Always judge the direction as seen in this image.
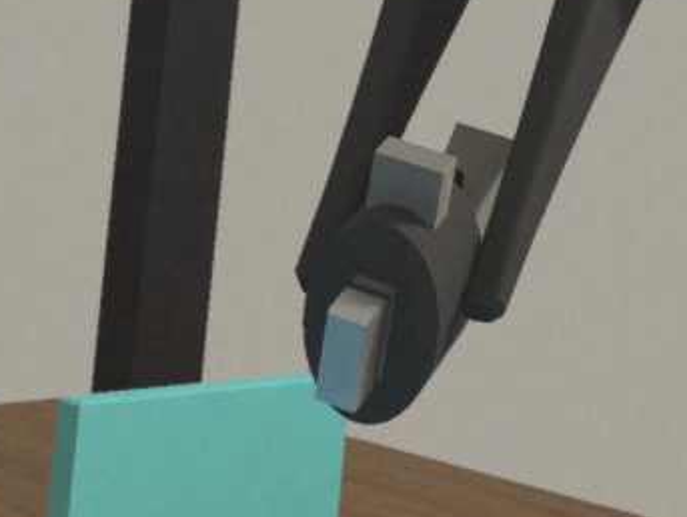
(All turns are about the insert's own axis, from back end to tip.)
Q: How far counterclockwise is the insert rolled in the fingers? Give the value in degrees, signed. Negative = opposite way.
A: -11.7
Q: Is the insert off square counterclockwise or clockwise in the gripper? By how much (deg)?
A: clockwise, 11.7°
